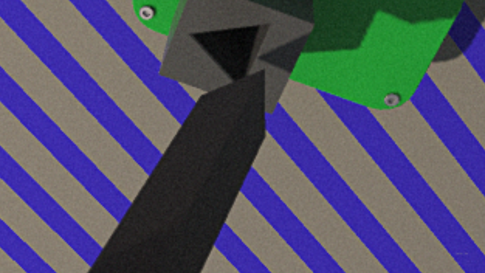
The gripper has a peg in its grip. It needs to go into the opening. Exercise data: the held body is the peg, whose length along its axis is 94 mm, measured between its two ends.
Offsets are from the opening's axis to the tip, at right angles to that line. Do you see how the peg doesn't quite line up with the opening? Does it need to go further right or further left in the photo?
It needs to go further left.

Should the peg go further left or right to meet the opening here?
left

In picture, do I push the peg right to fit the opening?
No

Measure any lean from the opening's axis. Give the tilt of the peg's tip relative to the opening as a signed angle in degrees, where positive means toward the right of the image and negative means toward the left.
+13°

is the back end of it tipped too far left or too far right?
left

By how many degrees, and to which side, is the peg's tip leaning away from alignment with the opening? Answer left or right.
13 degrees, right

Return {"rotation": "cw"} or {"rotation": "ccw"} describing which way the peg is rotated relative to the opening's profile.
{"rotation": "ccw"}

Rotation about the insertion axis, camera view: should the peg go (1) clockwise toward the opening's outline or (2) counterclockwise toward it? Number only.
1

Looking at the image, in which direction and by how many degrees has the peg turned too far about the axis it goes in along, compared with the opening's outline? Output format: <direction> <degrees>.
counterclockwise 22

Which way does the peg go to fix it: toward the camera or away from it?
Toward the camera, 3 mm.

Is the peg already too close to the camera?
No
